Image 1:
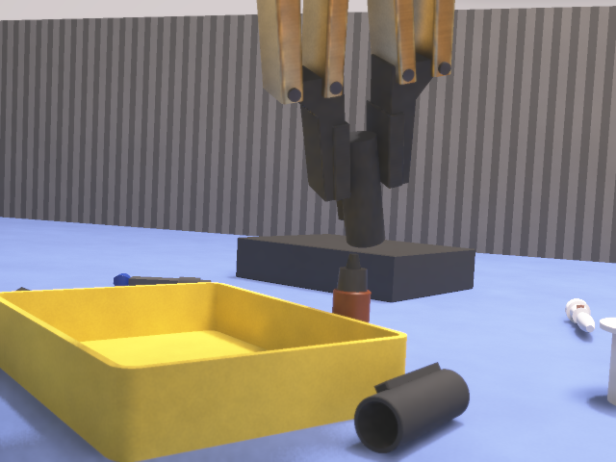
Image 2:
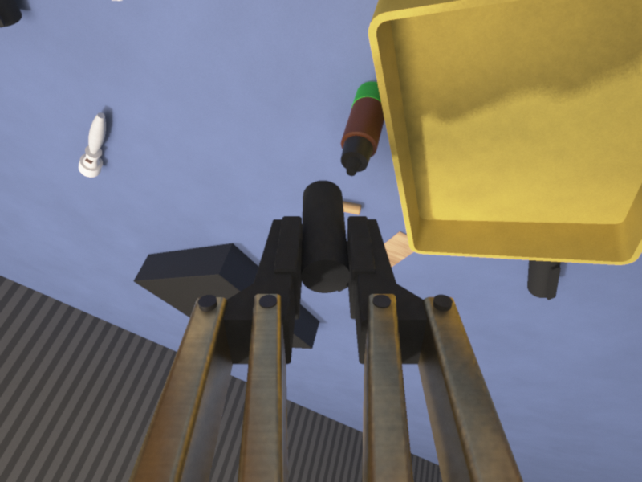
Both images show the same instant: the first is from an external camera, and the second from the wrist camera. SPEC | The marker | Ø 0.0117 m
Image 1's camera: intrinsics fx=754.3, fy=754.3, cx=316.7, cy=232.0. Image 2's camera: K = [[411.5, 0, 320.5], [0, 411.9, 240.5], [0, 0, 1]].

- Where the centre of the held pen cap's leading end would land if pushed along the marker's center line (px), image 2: (325, 187)
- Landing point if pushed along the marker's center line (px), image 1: (365, 251)
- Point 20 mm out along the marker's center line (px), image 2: (338, 215)

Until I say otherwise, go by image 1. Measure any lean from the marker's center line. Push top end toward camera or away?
away
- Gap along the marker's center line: 4.5 mm
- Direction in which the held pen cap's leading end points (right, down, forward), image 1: [0.11, 0.92, 0.38]
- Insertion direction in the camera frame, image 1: [-0.05, 1.00, 0.07]
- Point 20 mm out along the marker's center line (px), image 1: (356, 201)
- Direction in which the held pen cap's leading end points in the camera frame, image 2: [-0.02, -0.68, 0.73]
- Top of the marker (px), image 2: (351, 172)
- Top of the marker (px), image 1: (353, 254)

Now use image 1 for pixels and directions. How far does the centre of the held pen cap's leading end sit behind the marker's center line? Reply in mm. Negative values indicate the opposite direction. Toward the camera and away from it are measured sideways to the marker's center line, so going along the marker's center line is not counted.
+14.2

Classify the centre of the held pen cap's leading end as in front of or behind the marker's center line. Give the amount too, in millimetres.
14.2 mm behind

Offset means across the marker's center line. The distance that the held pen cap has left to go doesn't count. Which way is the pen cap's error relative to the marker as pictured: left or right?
Right

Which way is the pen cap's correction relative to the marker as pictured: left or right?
Left
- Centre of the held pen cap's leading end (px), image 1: (365, 240)

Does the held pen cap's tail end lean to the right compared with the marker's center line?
No

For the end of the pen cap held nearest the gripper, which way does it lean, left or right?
left
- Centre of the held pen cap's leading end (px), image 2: (322, 196)
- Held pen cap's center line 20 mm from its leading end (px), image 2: (323, 230)
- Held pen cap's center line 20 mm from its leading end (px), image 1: (361, 192)

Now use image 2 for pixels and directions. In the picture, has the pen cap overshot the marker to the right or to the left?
It has overshot to the left.

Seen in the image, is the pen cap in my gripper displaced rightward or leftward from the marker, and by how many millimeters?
Leftward, 7.7 mm
